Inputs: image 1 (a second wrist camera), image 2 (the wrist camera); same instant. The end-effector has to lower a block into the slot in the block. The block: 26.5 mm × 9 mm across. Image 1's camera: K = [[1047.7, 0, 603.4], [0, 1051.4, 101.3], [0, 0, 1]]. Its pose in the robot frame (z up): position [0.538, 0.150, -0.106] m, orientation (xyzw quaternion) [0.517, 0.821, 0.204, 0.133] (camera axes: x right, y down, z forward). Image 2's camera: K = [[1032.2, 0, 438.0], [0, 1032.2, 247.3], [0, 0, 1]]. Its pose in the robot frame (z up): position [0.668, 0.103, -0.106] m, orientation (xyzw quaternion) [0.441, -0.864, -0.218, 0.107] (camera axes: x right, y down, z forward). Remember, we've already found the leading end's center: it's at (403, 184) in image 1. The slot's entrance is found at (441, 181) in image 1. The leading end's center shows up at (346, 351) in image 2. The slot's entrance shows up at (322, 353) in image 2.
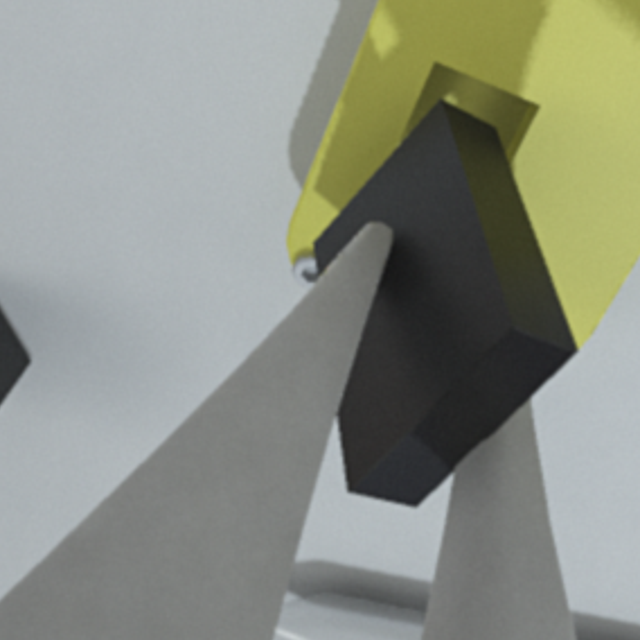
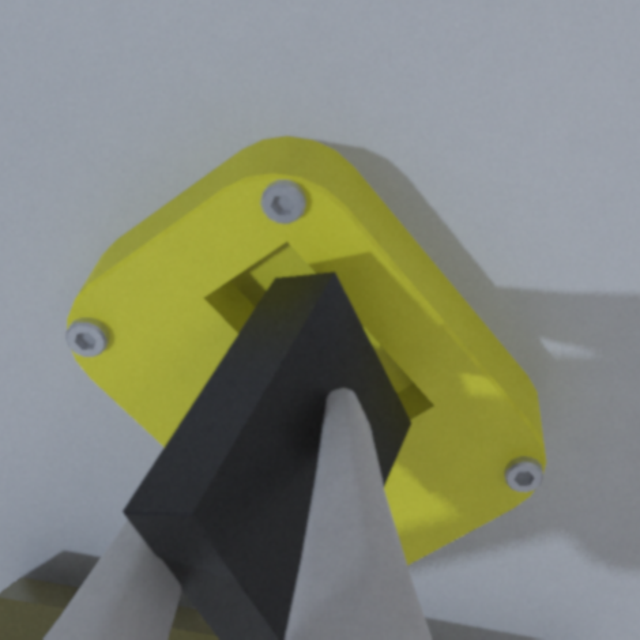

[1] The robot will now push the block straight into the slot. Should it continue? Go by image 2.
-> Not yet. Tilt the block's rear end 15 deg to the right and 15 deg nearer to the camera, pivoting on its leading end. Turn it 17 deg anticlockwise, as seen from its rear end. Shift the block 3 mm to the left and 3 mm further from the camera. Then slide it straight in.
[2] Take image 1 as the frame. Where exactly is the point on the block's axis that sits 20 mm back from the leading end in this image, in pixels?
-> (431, 299)
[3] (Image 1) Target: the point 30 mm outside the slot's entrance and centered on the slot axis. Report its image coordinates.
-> (401, 334)
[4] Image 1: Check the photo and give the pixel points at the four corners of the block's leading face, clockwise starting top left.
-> (440, 96), (495, 126), (369, 263), (312, 241)
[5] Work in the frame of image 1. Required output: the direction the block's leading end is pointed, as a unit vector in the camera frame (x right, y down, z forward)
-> [-0.30, -0.59, 0.75]
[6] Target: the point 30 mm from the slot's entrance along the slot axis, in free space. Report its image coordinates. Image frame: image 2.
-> (293, 507)
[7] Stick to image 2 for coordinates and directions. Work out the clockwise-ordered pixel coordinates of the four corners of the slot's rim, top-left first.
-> (203, 297), (287, 241), (435, 405), (353, 453)
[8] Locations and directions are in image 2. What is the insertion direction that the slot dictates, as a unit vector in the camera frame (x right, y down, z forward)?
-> [0.01, -0.47, 0.88]
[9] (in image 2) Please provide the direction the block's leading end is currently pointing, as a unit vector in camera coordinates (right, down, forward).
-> [0.30, -0.61, 0.73]
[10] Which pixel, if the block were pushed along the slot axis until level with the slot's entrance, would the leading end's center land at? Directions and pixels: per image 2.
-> (349, 336)
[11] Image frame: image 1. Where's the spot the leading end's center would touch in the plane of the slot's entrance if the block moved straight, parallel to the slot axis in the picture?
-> (408, 168)
